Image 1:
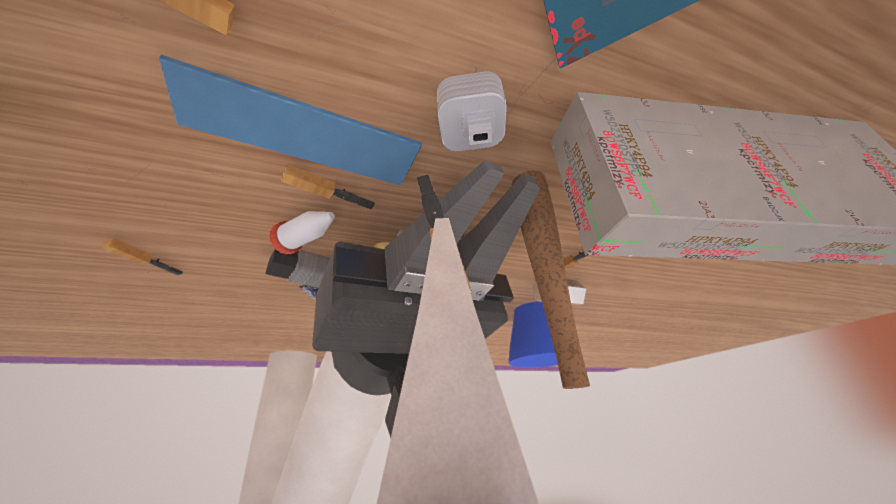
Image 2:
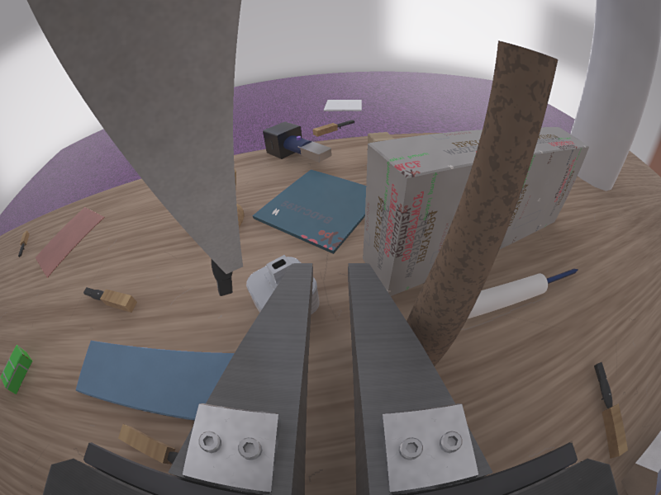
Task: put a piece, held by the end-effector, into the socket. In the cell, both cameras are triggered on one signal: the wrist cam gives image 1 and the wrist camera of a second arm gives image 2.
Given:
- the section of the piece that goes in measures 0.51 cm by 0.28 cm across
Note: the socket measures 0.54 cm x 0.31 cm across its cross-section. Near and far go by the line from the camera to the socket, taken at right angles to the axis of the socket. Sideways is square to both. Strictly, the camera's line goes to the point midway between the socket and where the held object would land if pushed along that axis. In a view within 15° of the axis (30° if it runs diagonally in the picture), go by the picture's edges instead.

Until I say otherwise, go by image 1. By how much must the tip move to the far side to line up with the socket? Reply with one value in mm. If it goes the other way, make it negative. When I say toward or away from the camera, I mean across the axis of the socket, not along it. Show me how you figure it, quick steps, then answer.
Image 1: tip at (422, 177), socket at (480, 137)
Image 2: tip at (225, 291), socket at (278, 264)
Let g be the gap along the axis, d the offset away from image 1's camera, and s the offset to the right in image 1
s ≈ -24.5 mm
In image 1 it looks 10.9 mm out along the axis: 0.66 g + 0.75 d + 0.1 s = 10.9
In image 2 it looks -4.4 mm out along the axis: 0.68 g - 0.72 d + 0.18 s = -4.4
Solving: g = 9.8 mm, d = 9.2 mm
Answer: -9.2

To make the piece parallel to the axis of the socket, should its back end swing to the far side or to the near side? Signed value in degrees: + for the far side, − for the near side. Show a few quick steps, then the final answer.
Tip at (422, 177)
10 mm back along its center line: (429, 197)
If it were straight, that would be at (422, 196)
The difference has a component of 2.5 px to the far side
At about 1.65 px/mm, that's 2.5 / 1.65 = 1.5 mm
Its back end leans asin(1.5 / 10) = 9° that way, so its tip points to the near side
Answer: -9

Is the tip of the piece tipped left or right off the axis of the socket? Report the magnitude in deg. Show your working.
Tip at (422, 177)
10 mm back along its center line: (429, 197)
If it were straight, that would be at (422, 196)
The difference has a component of 5.8 px right
At about 2.52 px/mm, that's 5.8 / 2.52 = 2.3 mm
Its back end leans asin(2.3 / 10) = 13° that way, so its tip points left
Answer: 13 degrees left

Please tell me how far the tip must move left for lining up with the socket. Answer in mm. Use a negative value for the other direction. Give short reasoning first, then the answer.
Tip at (422, 177), socket at (480, 137)
Gap along the axis ≈ 9.9 mm
Pushed straight in, it lands at (422, 160)
Its miss has a component of 59.7 px left
Scale that way ≈ 2.44 px/mm
Offset = 59.7 / 2.44 = 24.5 mm
Answer: -24.5

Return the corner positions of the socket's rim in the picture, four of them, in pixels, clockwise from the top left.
(473, 134), (487, 133), (487, 139), (473, 141)

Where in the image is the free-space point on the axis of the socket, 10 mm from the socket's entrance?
(483, 155)

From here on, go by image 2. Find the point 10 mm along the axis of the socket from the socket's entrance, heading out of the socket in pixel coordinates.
(274, 247)

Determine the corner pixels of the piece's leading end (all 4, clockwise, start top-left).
(217, 290), (230, 286), (233, 293), (219, 296)

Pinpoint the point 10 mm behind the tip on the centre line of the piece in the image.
(223, 275)

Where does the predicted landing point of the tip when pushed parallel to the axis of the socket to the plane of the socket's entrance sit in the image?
(234, 306)

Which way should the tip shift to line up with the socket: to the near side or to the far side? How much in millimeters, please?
11.7 mm to the far side

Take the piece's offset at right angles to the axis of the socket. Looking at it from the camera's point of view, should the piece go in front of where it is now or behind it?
behind
